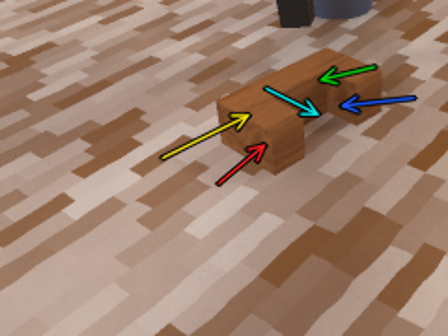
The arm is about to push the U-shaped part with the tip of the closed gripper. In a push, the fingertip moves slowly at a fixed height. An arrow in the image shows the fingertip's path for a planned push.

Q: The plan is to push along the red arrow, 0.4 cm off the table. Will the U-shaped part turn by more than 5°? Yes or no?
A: No
